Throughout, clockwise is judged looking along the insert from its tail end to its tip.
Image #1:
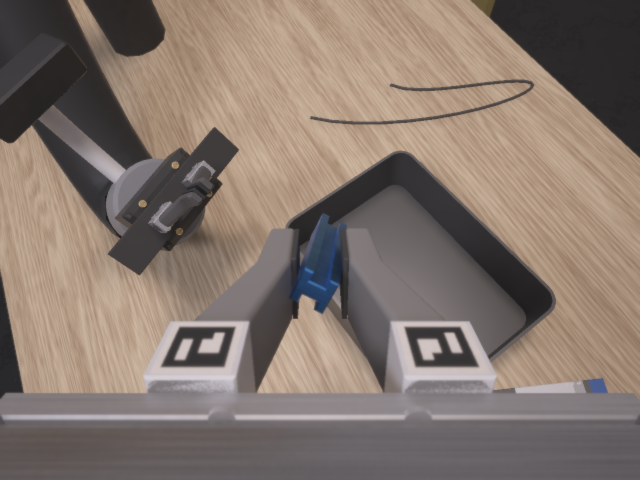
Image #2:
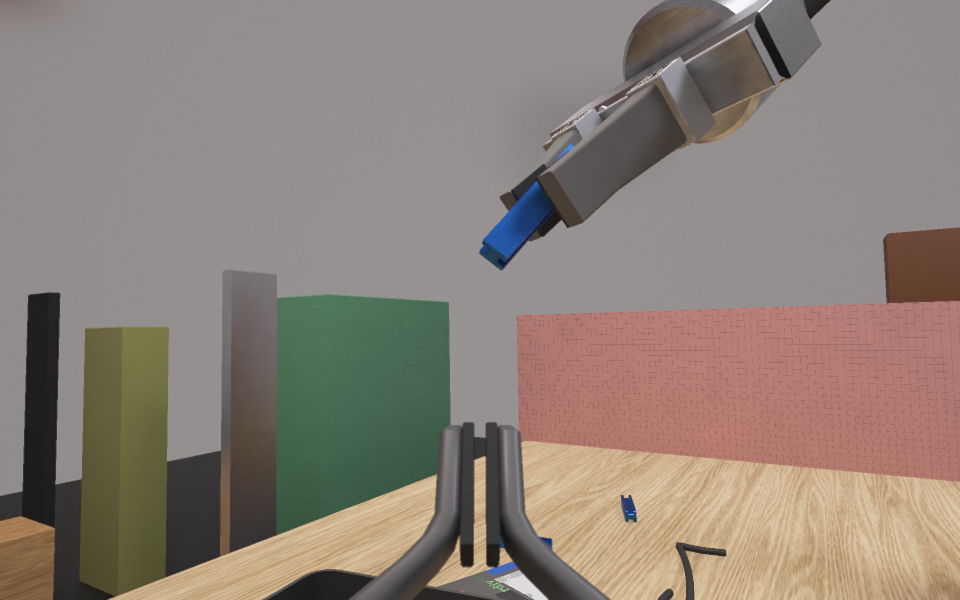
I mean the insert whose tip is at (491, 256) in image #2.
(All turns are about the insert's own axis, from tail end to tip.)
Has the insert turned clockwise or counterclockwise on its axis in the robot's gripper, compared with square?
clockwise

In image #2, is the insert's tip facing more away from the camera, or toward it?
toward
